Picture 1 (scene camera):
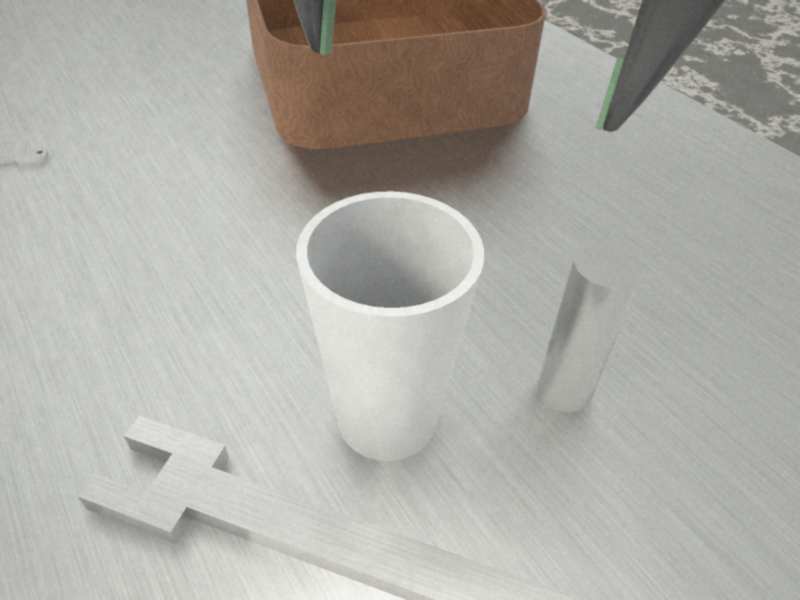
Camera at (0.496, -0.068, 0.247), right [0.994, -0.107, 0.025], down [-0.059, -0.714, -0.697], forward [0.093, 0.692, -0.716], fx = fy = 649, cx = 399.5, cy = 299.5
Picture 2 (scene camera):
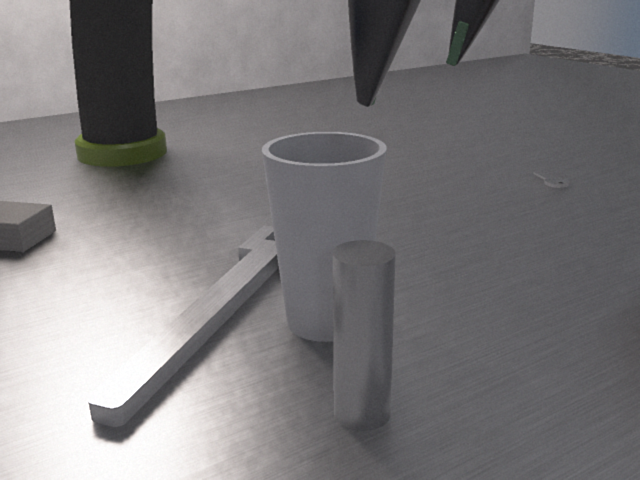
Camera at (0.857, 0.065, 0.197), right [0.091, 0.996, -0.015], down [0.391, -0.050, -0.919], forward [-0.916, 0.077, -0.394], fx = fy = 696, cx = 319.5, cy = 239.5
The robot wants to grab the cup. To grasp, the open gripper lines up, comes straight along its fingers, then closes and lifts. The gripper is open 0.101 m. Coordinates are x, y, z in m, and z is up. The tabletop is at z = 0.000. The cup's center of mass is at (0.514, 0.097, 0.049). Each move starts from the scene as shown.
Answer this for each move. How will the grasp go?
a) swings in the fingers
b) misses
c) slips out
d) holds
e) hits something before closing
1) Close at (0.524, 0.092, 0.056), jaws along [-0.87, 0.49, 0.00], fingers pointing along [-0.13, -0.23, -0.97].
d
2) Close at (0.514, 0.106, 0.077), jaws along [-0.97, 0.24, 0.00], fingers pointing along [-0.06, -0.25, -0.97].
d
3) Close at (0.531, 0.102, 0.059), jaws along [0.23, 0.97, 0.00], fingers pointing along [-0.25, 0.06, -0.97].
c
